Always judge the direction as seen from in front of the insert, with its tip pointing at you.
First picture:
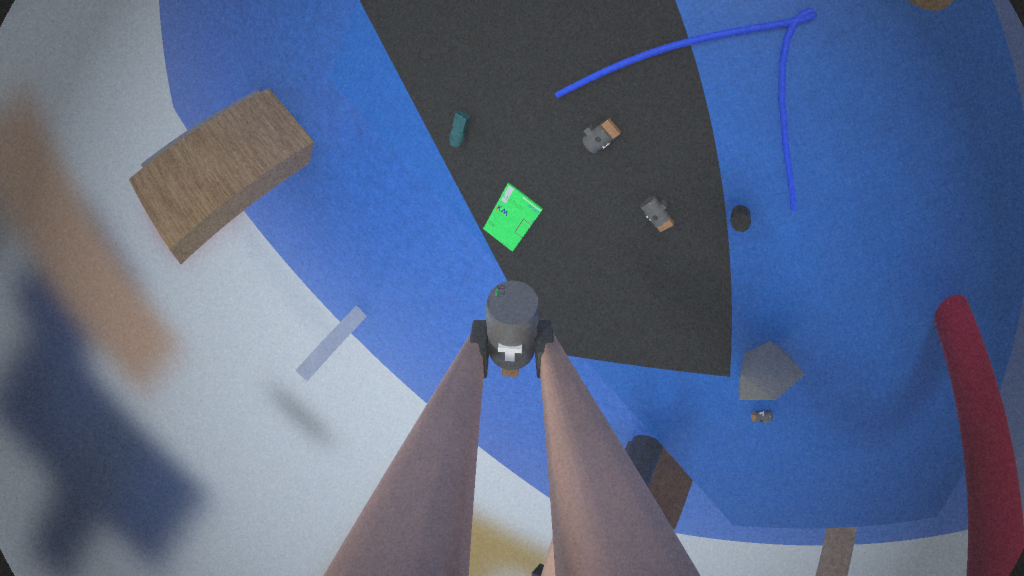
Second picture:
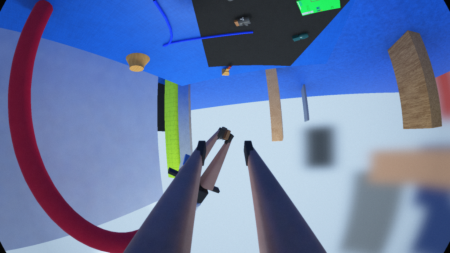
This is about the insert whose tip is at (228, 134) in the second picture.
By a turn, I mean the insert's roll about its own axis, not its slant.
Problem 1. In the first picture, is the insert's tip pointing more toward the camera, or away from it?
Away

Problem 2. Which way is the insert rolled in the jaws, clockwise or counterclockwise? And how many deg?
4.1° counterclockwise
